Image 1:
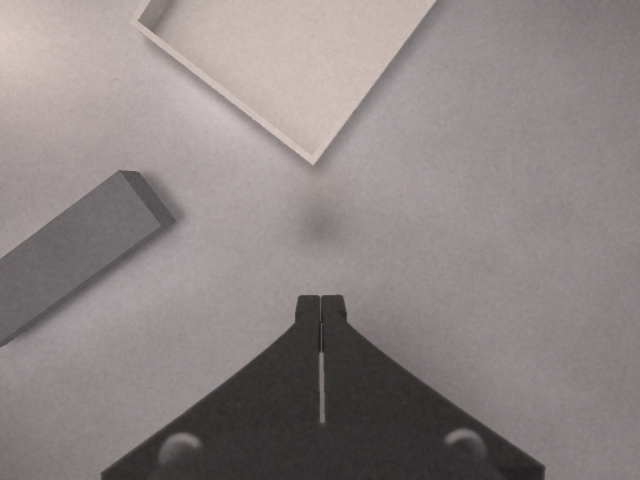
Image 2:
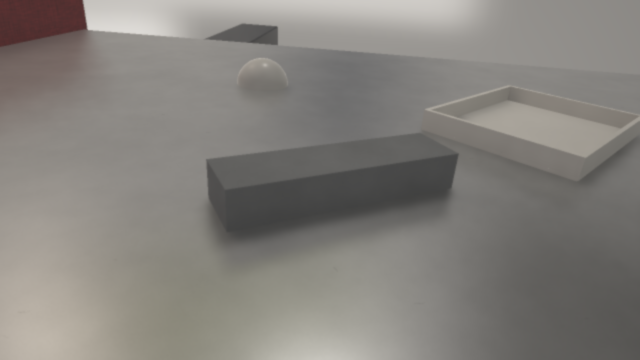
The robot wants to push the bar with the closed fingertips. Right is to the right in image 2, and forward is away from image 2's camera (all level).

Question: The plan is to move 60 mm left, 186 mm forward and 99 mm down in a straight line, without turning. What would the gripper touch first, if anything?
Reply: The tray
